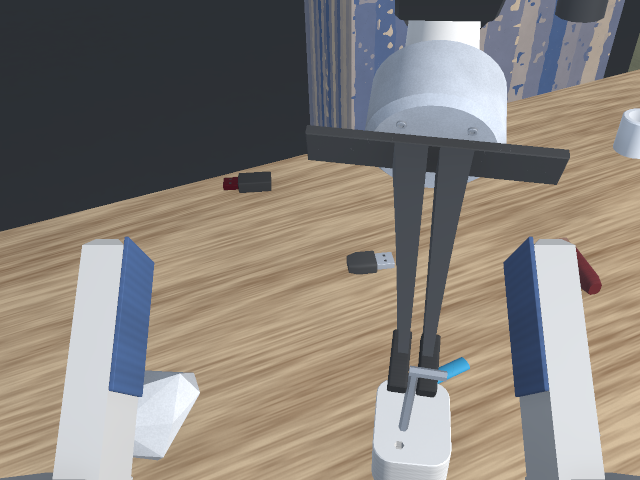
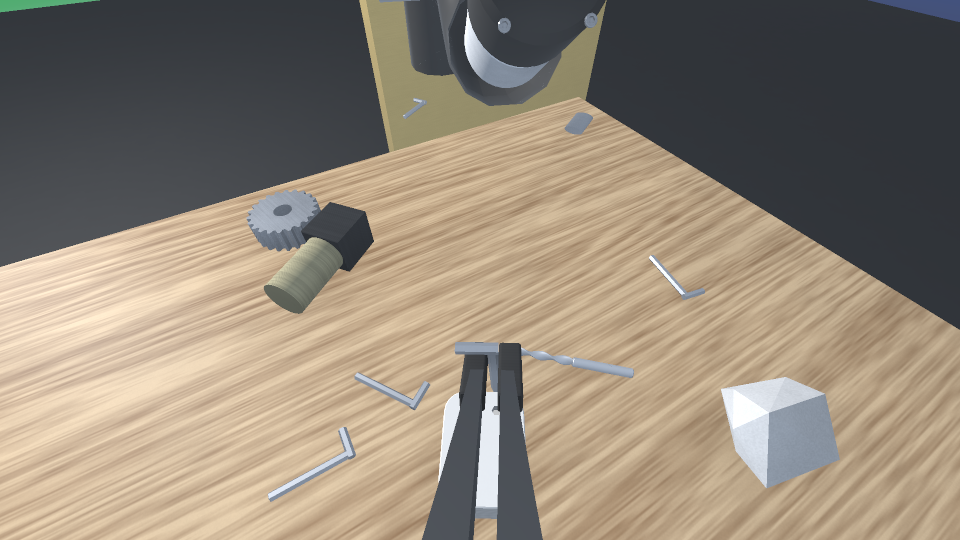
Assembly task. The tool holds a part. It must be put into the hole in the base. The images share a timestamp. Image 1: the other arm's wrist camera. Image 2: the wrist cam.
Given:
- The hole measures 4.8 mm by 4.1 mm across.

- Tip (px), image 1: x=403, y=428
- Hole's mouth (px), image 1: x=399, y=445
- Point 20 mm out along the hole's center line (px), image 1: x=401, y=419
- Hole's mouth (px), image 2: x=496, y=410
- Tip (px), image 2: x=496, y=387
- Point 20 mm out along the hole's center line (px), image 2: x=498, y=391
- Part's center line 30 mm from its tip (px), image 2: x=493, y=356
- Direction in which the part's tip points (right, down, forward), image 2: [0.06, 0.60, 0.79]
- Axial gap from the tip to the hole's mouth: 17.8 mm
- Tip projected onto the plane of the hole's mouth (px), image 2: x=494, y=404
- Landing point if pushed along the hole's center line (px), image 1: x=400, y=450
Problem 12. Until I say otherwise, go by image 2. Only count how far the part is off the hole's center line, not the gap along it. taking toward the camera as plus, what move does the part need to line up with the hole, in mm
+2.6 mm
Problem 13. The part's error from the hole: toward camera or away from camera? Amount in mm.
Away from camera, 2.6 mm.
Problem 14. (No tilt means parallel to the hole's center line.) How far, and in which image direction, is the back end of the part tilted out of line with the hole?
4° to the left
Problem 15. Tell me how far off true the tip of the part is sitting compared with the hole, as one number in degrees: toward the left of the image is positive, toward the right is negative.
-4°
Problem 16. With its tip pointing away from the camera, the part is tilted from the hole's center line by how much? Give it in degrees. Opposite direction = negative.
4
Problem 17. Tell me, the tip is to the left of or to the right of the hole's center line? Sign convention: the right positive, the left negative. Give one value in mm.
-1.2
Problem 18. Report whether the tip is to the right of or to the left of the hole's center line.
Left
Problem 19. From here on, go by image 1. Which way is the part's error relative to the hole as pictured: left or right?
Right
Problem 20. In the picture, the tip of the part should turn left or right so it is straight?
right
